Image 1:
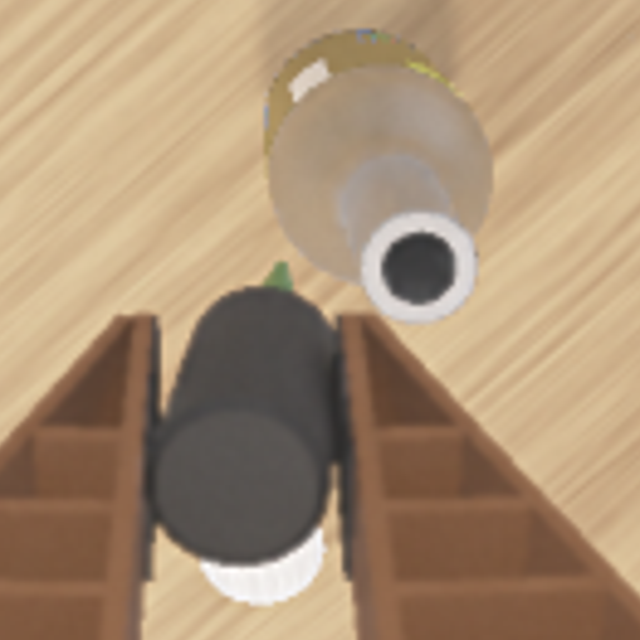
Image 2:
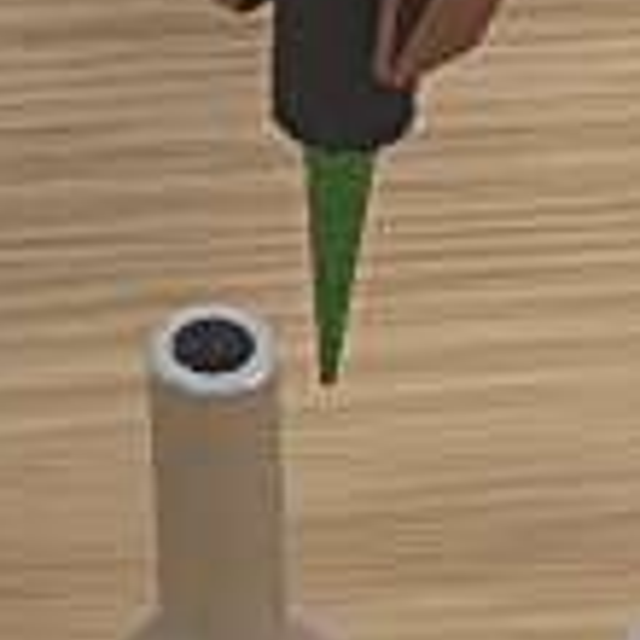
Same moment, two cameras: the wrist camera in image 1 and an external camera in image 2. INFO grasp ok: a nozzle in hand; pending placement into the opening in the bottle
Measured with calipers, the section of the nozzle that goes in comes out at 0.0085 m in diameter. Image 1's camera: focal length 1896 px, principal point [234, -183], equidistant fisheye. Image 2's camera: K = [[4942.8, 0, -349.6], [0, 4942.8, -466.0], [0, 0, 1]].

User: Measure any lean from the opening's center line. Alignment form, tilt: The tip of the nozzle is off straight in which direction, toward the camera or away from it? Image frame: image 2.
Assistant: The tip is off straight by 3° away from the camera.
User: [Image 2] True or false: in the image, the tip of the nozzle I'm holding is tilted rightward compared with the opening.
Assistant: False
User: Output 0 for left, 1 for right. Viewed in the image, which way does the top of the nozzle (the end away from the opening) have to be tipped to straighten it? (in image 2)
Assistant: 0
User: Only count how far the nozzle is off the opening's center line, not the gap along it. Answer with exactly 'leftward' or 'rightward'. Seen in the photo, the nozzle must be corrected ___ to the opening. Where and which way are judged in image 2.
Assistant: leftward
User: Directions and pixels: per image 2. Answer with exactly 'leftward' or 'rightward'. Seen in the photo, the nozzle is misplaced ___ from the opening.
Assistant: rightward
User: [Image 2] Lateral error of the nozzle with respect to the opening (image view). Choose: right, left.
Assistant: Right
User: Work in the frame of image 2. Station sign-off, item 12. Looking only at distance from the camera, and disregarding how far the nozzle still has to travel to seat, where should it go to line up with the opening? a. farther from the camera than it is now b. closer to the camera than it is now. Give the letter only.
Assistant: a
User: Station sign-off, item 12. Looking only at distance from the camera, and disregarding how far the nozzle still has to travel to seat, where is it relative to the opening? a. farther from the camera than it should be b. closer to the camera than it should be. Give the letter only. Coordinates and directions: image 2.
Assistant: b
